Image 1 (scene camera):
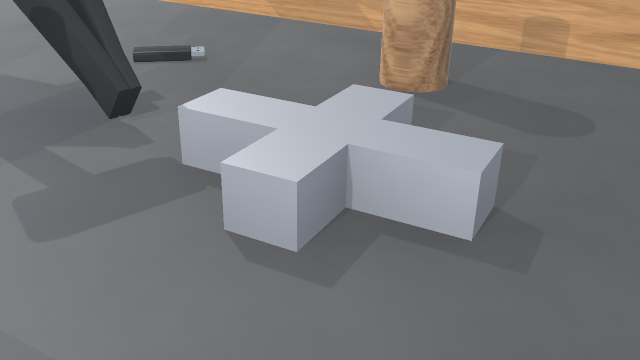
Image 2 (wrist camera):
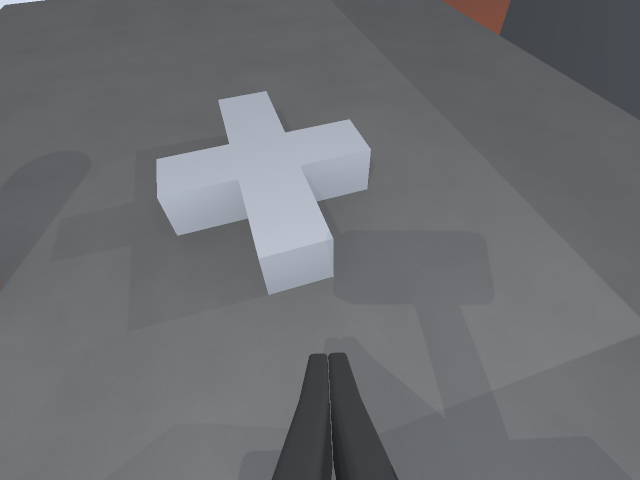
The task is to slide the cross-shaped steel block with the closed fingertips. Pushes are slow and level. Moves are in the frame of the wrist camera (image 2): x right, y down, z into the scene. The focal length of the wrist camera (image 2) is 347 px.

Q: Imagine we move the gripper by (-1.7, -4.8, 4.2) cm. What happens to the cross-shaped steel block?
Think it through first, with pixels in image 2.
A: The push goes from (329, 385) to (287, 236).
In image 2, it goes mostly up.
The center of mass is at (267, 174).
The push's line passes through the center of mass.
Pushing up, through the center of mass, slides it with almost no turn.
Answer: It slides along with almost no turn.

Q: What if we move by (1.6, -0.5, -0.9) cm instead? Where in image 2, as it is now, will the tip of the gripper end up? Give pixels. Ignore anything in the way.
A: (385, 379)
